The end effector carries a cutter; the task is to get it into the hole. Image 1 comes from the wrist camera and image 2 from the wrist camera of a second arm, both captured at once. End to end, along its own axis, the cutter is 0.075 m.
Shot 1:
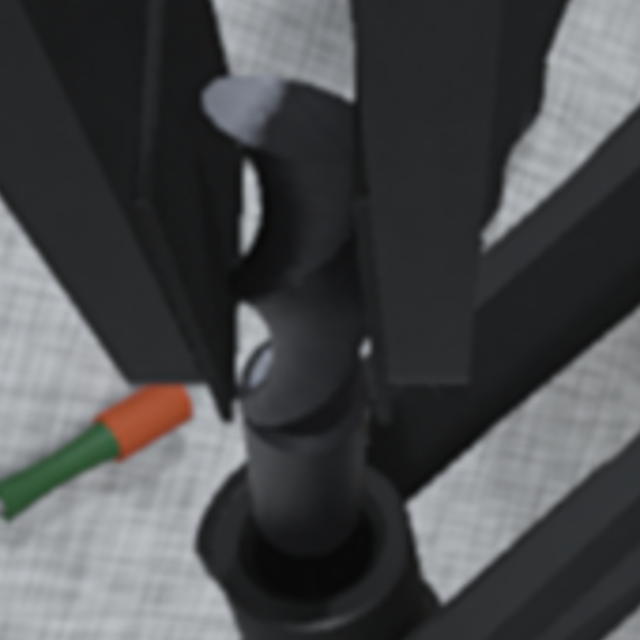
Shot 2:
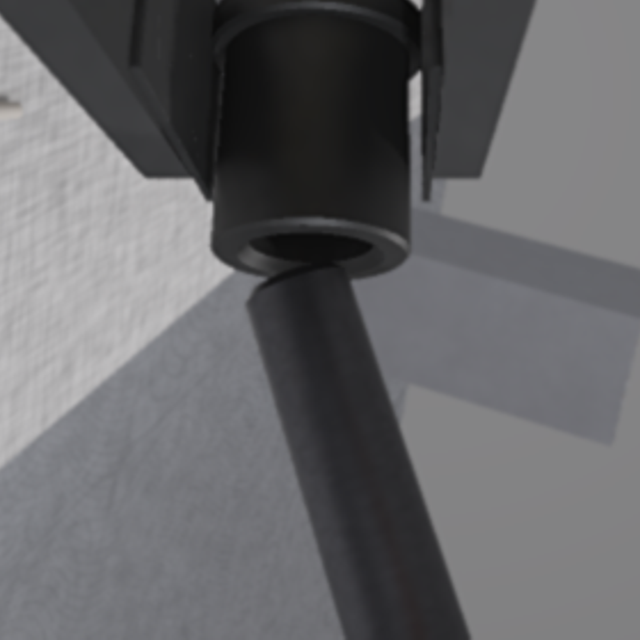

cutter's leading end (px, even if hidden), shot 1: (307, 505)
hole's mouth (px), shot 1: (311, 537)
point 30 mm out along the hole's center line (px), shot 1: (249, 331)
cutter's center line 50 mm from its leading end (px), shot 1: (301, 304)
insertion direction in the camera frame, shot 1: [0.11, 0.64, 0.76]
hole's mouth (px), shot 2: (311, 255)
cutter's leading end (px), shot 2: (293, 278)
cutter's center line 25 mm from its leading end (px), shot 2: (387, 573)
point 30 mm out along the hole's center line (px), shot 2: (296, 632)
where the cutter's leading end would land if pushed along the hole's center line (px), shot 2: (294, 252)
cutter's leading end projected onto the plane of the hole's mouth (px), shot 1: (311, 520)

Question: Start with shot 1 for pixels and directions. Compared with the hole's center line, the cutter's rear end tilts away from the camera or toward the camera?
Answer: toward

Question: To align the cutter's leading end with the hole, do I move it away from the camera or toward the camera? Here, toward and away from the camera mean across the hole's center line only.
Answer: toward

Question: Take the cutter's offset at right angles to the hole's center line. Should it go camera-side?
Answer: Yes.

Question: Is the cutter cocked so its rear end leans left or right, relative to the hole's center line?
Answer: right

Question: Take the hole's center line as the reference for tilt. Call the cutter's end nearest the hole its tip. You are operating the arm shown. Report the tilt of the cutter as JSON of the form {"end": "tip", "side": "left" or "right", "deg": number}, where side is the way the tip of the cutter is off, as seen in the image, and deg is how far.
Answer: {"end": "tip", "side": "left", "deg": 4}
